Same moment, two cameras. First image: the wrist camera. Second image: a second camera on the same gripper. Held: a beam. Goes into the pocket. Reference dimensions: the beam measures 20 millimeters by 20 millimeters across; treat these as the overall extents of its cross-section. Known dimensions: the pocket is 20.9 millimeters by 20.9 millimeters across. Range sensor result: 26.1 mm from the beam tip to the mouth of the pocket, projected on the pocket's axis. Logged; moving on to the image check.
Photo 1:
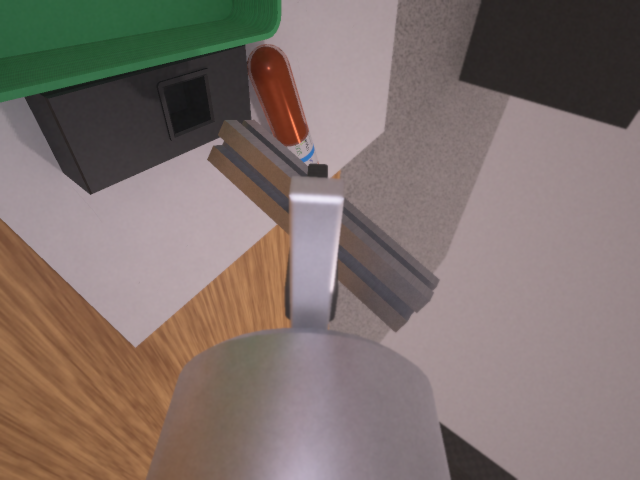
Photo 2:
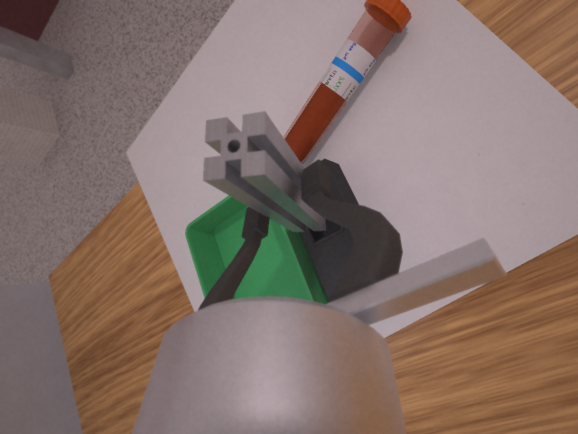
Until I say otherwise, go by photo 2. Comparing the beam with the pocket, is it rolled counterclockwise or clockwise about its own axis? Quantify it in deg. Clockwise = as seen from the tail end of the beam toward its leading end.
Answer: 22° clockwise
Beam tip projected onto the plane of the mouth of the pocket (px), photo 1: (193, 120)
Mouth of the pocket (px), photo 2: (319, 221)
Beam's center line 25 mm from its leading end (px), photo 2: (299, 205)

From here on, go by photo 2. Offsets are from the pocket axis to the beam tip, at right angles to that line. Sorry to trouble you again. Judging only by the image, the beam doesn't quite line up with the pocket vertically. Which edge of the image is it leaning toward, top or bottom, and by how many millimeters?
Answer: Top, 3.6 mm

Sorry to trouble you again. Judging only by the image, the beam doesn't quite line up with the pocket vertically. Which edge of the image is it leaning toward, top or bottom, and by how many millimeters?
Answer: Top, 3.6 mm
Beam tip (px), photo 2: (309, 215)
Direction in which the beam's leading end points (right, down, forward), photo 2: [0.27, 0.19, 0.94]

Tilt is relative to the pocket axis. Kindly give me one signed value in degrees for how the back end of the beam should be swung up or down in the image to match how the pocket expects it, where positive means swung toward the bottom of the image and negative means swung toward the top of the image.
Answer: +10°

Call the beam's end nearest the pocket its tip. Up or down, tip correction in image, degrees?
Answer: Up 10°
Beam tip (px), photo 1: (231, 139)

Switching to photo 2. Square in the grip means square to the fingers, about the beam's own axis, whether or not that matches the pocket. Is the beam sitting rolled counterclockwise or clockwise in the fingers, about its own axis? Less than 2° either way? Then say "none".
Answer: Clockwise
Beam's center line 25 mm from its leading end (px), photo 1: (271, 174)

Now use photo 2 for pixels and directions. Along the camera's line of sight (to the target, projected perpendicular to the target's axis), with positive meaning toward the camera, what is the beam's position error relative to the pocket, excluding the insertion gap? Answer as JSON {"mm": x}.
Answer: {"mm": 6.0}

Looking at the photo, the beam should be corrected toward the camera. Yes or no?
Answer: No
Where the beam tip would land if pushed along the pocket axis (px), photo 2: (328, 216)
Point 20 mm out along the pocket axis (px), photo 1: (219, 119)
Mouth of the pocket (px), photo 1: (190, 105)
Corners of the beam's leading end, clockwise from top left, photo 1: (224, 119), (254, 119), (236, 155), (207, 159)

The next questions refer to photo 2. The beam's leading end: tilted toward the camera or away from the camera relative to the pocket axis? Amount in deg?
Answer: 16° away
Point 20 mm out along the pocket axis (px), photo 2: (305, 220)

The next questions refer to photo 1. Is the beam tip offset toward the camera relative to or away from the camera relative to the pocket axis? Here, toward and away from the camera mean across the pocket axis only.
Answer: Away
